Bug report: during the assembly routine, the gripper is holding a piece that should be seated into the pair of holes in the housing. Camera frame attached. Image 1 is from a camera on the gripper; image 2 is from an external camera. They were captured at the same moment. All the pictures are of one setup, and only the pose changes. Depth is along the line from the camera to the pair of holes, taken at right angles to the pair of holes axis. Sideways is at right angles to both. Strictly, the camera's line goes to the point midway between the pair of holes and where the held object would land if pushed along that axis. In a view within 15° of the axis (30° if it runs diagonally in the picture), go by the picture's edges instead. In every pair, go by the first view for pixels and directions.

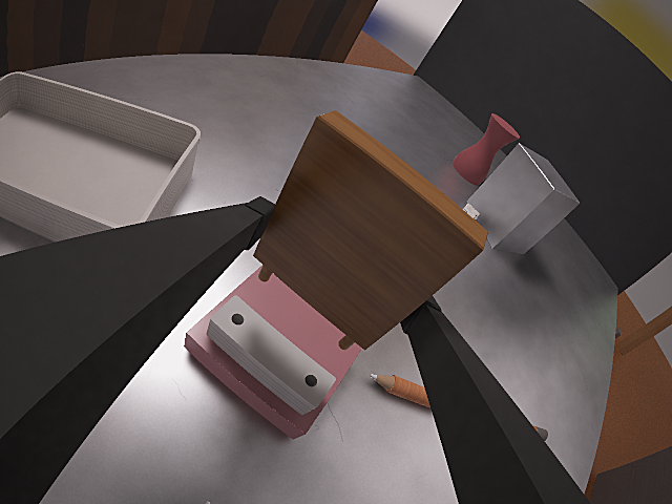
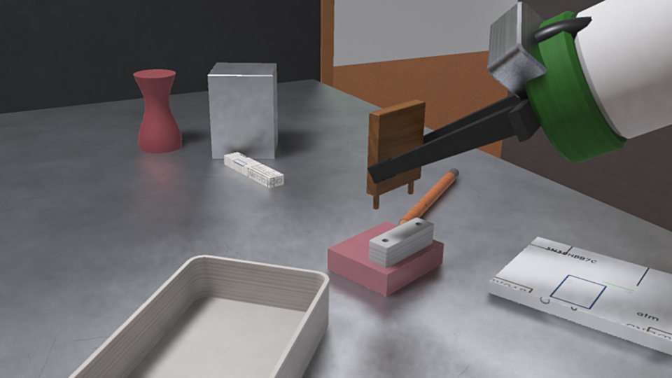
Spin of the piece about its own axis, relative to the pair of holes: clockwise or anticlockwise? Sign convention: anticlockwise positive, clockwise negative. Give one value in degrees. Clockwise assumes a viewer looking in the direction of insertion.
-1

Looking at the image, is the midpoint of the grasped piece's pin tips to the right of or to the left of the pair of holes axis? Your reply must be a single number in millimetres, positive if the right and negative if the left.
+4

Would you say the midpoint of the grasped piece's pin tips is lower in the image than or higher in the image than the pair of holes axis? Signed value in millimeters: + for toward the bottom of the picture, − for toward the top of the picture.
-8

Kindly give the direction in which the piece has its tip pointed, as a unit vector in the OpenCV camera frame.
[-0.43, 0.60, 0.68]

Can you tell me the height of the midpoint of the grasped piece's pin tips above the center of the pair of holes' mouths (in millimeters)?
21 mm

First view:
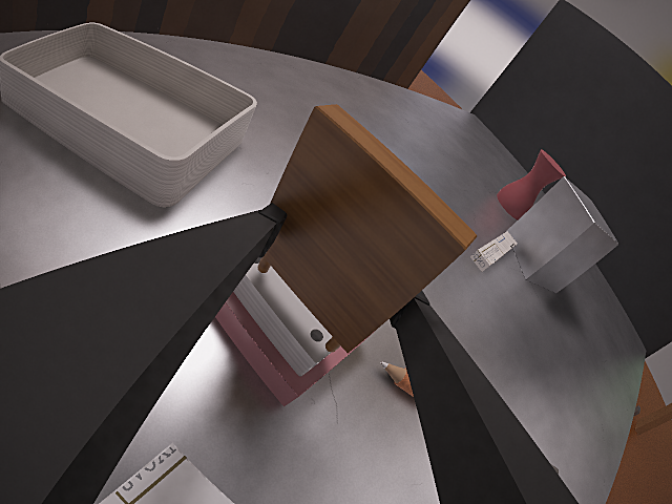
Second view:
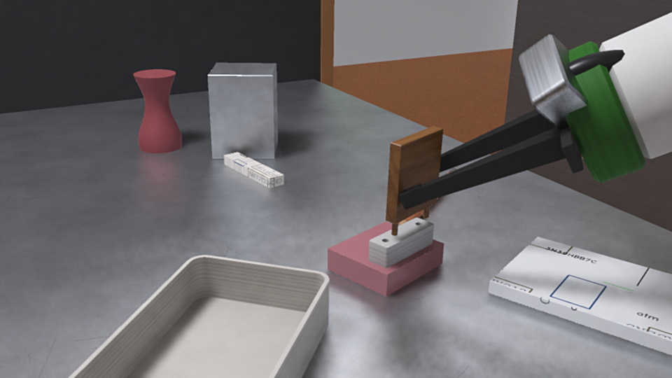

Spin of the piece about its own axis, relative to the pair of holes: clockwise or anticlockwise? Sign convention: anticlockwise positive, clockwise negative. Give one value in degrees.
+2

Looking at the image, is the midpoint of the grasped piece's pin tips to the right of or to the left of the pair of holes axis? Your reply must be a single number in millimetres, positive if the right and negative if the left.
+5

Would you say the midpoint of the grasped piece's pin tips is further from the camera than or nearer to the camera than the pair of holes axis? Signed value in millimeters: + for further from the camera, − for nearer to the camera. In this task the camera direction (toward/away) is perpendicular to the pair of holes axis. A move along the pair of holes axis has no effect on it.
-4

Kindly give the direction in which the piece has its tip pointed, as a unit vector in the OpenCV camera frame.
[-0.43, 0.60, 0.68]

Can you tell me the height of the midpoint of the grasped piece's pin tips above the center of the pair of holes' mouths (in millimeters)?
3 mm

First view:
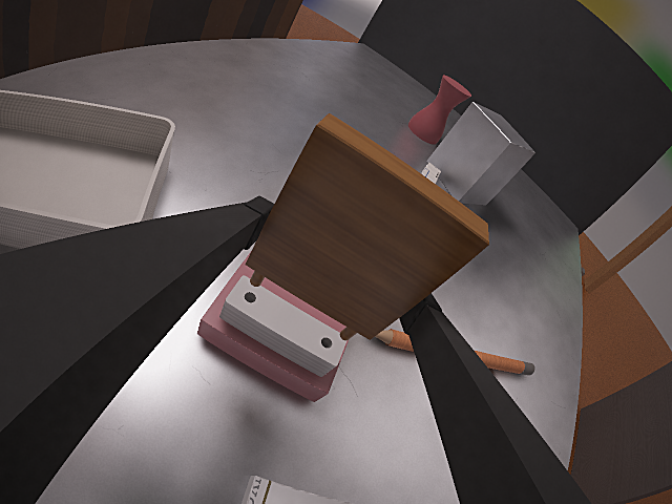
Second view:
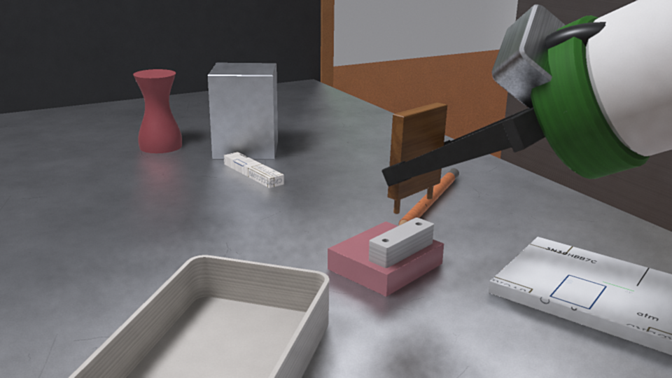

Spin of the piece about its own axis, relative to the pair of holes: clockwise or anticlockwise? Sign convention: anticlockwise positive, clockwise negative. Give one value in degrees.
+1

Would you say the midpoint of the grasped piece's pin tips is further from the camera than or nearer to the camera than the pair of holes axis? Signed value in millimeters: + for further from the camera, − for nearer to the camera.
-8

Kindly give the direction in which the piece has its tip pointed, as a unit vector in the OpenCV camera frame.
[-0.46, 0.58, 0.68]

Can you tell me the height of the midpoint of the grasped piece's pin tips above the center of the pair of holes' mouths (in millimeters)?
22 mm

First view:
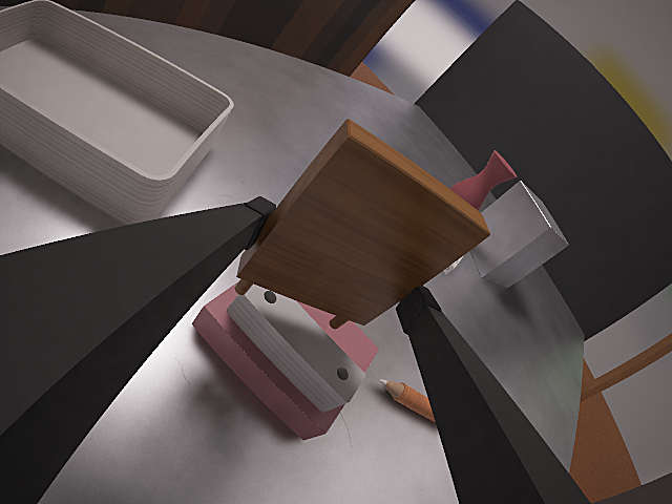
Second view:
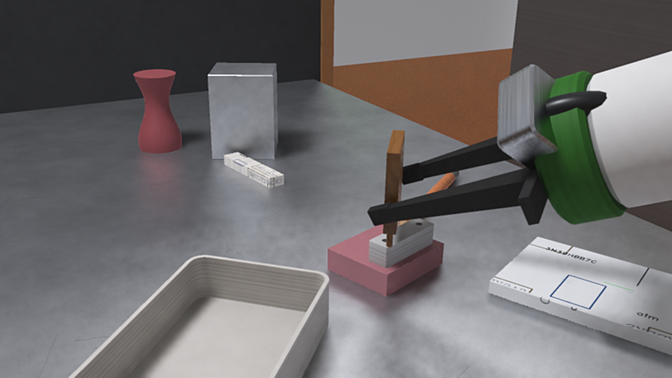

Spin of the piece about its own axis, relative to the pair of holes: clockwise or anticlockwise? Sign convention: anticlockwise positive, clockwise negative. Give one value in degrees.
+34

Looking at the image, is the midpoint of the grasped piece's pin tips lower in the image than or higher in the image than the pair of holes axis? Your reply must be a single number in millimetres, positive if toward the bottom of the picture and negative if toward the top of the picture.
-11

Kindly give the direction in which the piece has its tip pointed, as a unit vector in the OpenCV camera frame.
[-0.58, 0.56, 0.59]

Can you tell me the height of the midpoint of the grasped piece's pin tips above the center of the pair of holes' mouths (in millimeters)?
2 mm

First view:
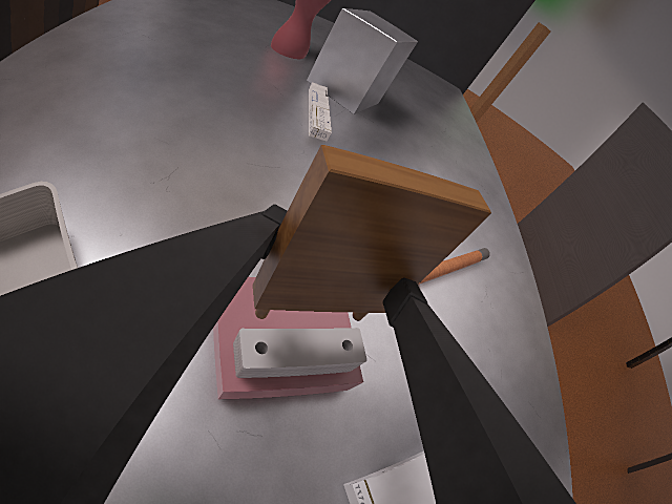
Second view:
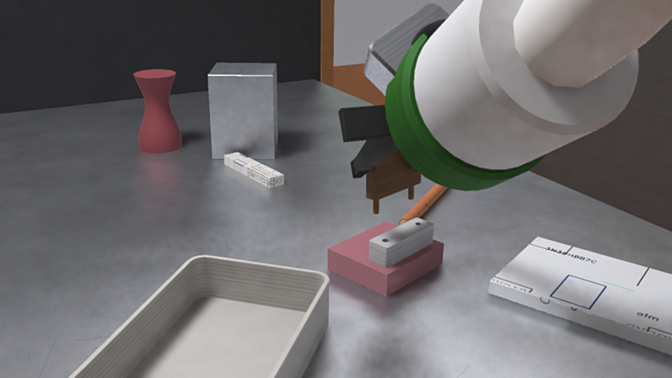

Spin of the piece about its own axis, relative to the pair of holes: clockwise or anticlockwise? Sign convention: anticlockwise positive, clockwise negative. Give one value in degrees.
-1

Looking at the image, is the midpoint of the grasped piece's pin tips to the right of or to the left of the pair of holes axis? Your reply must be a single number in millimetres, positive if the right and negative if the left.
-6

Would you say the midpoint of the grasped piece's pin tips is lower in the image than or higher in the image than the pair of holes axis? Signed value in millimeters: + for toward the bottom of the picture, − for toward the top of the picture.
-4

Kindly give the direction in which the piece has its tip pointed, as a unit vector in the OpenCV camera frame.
[-0.43, 0.60, 0.68]

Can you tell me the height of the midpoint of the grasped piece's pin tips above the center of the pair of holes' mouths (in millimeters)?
19 mm
